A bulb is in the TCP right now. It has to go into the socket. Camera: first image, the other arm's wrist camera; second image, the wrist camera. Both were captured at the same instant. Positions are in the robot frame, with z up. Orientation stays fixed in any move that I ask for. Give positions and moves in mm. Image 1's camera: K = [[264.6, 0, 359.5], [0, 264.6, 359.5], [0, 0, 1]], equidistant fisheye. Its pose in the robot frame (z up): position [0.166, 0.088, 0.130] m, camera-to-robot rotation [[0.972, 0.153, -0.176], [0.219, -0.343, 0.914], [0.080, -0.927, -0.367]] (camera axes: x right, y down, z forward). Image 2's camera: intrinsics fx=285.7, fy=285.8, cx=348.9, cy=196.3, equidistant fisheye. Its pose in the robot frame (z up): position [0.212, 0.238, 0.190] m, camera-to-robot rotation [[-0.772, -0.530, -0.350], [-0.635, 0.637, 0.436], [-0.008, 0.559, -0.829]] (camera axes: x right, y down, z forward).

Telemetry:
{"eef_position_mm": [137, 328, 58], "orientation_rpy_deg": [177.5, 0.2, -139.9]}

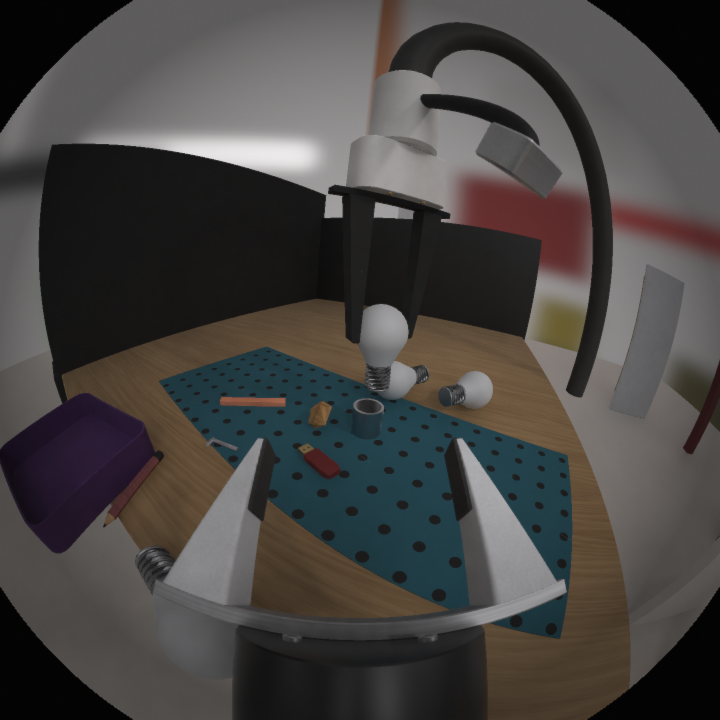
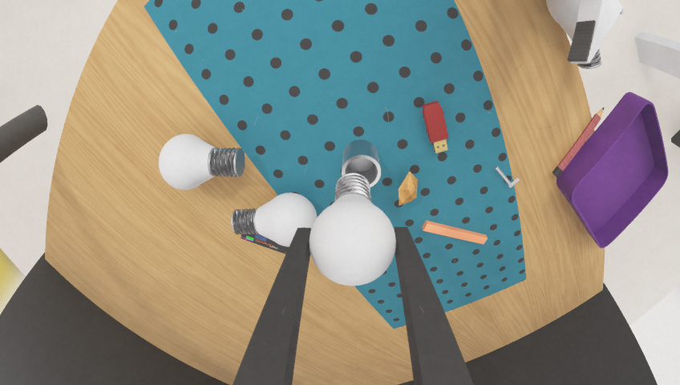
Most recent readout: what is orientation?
[177.5, 0.2, -139.9]
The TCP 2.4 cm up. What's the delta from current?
[0, 0, 24]
